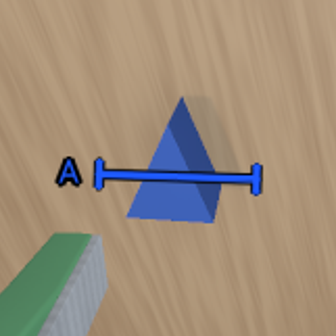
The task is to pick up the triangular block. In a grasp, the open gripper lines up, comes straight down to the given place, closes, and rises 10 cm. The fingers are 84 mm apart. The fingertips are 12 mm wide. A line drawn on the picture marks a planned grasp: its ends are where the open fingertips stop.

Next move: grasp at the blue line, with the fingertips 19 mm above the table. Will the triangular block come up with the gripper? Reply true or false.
true
